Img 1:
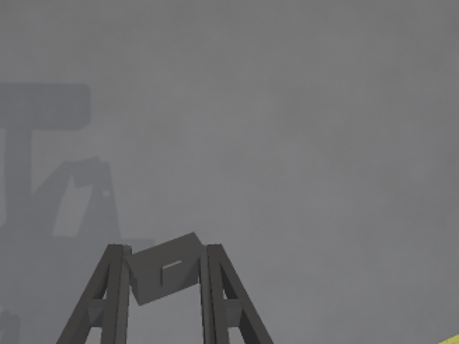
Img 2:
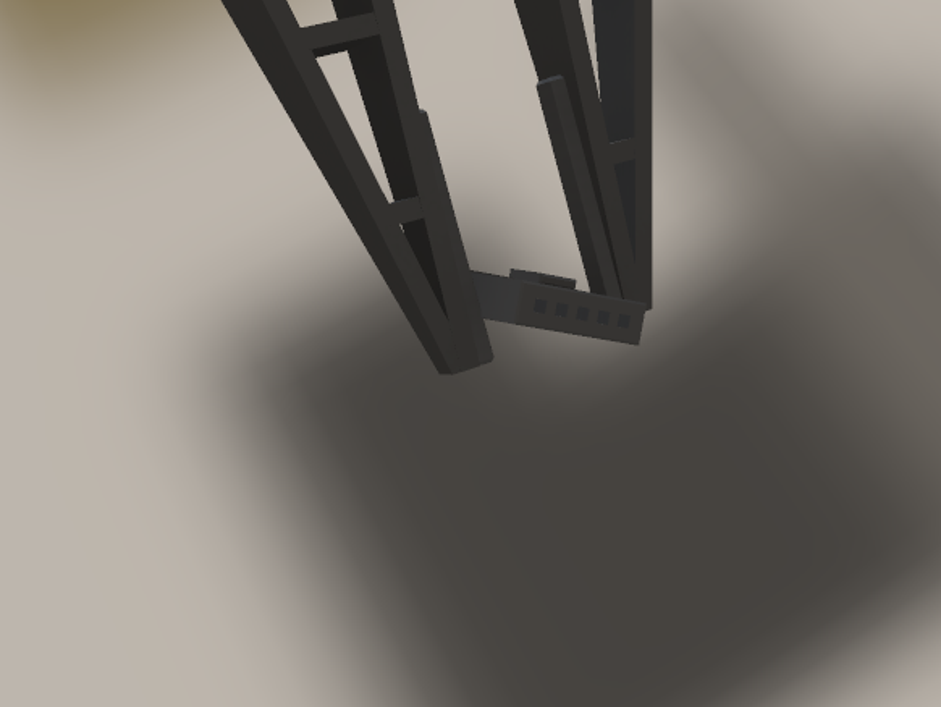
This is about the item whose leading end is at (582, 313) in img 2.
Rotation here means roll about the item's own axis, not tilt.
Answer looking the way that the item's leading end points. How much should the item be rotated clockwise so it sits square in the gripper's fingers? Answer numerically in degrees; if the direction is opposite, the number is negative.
25
